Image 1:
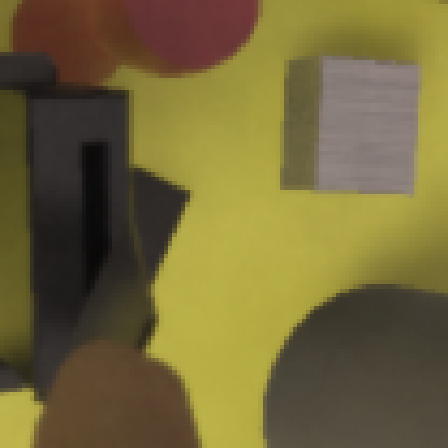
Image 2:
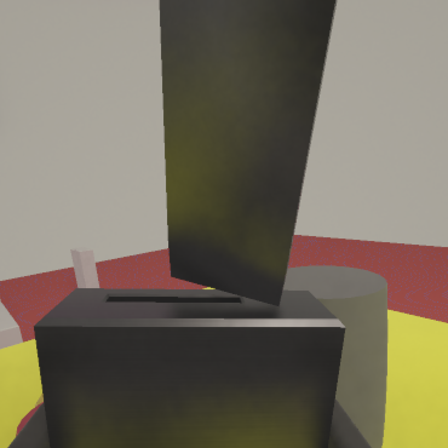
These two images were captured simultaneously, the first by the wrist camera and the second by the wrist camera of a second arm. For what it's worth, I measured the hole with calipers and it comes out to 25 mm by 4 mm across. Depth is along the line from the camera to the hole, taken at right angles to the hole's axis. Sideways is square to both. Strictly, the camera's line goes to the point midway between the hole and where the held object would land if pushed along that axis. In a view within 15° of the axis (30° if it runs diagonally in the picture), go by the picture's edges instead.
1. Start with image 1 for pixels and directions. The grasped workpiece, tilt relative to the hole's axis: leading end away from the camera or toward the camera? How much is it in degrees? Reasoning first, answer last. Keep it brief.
Leading end at [101, 274]
50 mm back along its center line: [106, 355]
If it were straight, that would be at [220, 346]
The difference has a component of 88.9 px toward the camera
At about 7.28 px/mm, that's 88.9 / 7.28 = 12.2 mm
Its tail end leans asin(12.2 / 50) = 14° that way, so its leading end points away from the camera
Answer: Away, 14 degrees

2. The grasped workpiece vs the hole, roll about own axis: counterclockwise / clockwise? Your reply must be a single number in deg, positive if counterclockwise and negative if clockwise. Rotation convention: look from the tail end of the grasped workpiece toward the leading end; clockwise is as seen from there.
-26

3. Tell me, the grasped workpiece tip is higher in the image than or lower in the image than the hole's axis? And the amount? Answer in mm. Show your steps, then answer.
Leading end at [101, 274], hole at [96, 219]
Gap along the axis ≈ 1.6 mm
Pushed straight in, it lands at [98, 273]
Its miss has a component of 46.1 px down in the image
Scale that way ≈ 6.1 px/mm
Offset = 46.1 / 6.1 = 7.6 mm
Answer: Lower, 7.6 mm

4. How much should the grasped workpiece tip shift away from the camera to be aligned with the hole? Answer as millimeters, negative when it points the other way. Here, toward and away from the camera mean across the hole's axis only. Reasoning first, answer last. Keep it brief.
Image 1: leading end at [101, 274], hole at [96, 219]
Image 2: leading end at [222, 290], hole at [174, 298]
Let g be the gap along the axis, d the offset away from image 1's camera, and s the offset downward in image 1
s ≈ 7.6 mm
In image 1 it looks 4.7 mm out along the axis: 0.33 g + 0.94 d - 0.05 s = 4.7
In image 2 it looks 1.4 mm out along the axis: 0.95 g + 0.26 d - 0.18 s = 1.4
Solving: g = 1.6 mm, d = 4.8 mm
Answer: -4.8
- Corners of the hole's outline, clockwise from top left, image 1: [82, 144], [106, 142], [109, 293], [86, 295]
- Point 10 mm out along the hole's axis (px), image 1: [115, 228]
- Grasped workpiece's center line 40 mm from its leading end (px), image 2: [240, 22]
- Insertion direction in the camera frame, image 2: [-0.03, 0.96, 0.29]
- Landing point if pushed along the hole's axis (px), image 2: [222, 298]

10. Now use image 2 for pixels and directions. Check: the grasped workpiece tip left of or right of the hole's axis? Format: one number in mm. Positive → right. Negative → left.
+9.0

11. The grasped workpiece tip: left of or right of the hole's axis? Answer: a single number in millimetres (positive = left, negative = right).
-9.0
